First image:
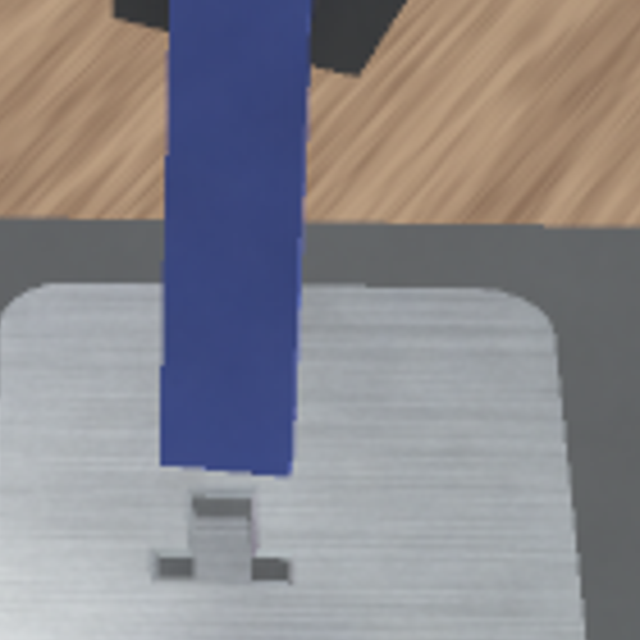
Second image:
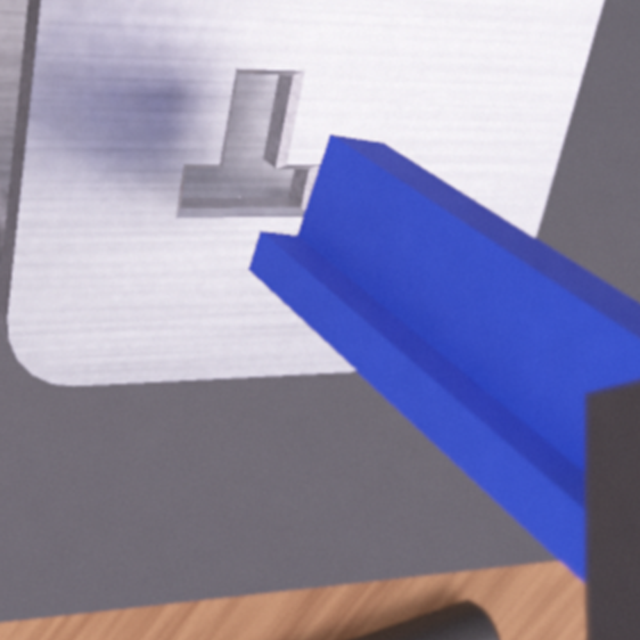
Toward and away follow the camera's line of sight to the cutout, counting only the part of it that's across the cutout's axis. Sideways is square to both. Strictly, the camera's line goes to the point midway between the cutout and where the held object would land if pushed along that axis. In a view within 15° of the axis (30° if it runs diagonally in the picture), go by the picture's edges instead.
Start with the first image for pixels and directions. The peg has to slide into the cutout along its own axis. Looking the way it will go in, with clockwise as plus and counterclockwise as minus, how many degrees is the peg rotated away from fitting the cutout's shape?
+7.2°
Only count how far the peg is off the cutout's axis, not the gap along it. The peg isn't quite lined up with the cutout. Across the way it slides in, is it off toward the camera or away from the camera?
toward
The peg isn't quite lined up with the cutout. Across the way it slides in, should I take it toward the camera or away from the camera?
away
